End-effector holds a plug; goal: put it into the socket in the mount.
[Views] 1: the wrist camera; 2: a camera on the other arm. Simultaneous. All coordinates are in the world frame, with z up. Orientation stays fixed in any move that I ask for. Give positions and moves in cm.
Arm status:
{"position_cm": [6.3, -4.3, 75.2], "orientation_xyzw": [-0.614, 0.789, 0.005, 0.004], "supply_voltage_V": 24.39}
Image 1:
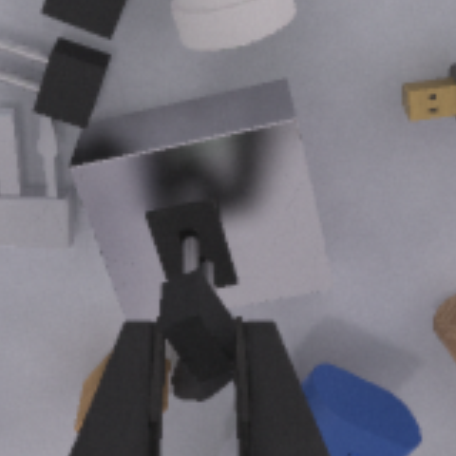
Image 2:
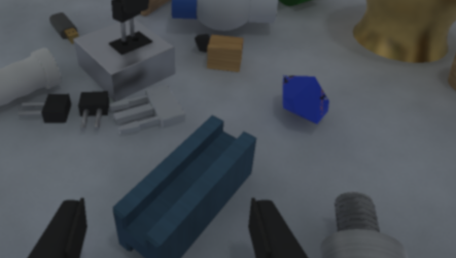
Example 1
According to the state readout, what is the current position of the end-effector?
[6.3, -4.3, 75.2]
